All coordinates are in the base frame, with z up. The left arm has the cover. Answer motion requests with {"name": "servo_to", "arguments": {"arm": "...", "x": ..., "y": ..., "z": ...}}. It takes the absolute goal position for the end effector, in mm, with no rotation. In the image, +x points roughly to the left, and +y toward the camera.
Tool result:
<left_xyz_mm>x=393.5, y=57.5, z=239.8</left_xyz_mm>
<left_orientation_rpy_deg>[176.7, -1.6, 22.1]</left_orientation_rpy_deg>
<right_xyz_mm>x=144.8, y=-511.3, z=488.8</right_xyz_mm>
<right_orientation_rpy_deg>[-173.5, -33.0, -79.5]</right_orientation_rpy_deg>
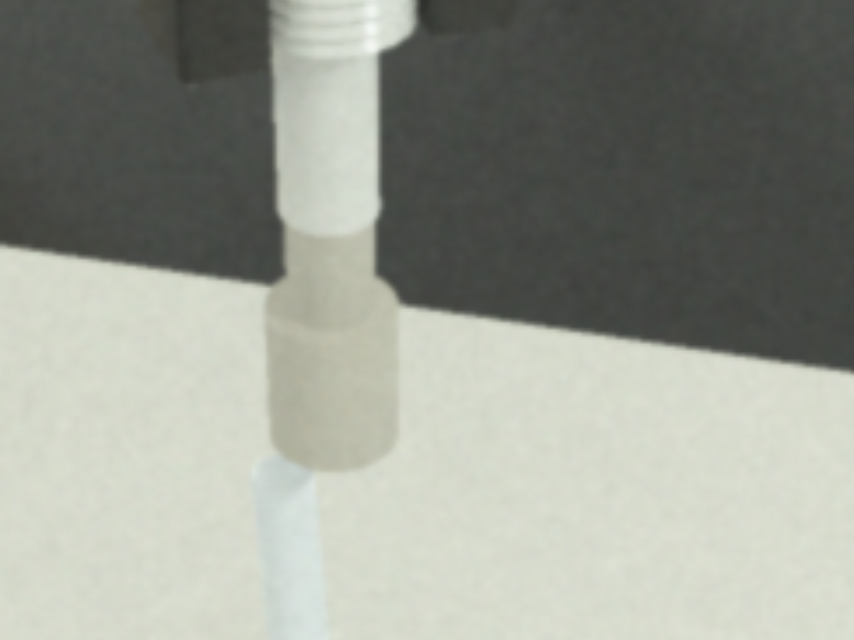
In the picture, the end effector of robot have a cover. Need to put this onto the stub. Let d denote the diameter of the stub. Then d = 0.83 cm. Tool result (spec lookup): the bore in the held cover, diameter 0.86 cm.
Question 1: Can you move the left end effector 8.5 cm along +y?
{"name": "servo_to", "arguments": {"arm": "left", "x": 393.5, "y": 142.5, "z": 239.8}}
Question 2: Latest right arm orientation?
[-173.5, -33.0, -79.5]
